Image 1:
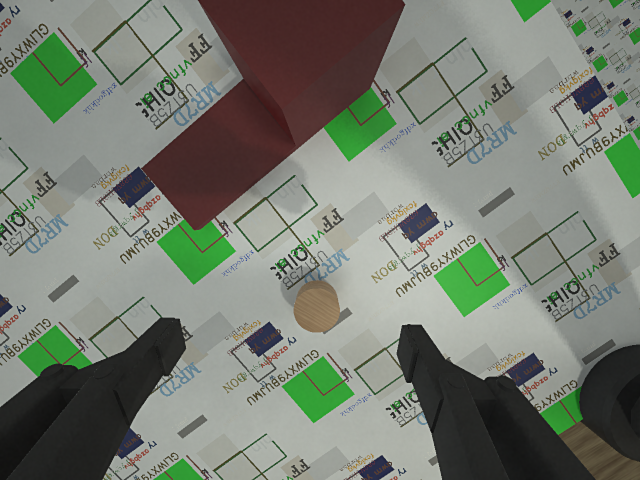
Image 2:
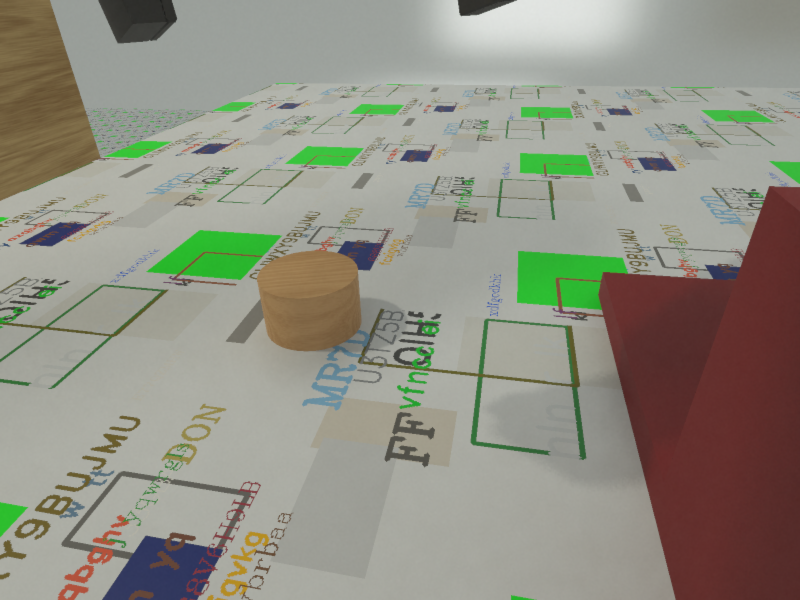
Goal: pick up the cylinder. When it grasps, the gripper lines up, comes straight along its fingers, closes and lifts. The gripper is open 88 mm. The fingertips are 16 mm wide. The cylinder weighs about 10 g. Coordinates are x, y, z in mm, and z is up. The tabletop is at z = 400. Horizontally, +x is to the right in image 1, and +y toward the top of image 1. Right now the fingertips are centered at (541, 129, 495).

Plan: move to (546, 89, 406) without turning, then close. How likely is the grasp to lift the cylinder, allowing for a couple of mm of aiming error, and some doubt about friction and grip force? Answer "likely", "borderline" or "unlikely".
unlikely

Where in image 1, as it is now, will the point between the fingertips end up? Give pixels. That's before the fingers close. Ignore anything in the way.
(311, 328)

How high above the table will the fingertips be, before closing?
6 mm
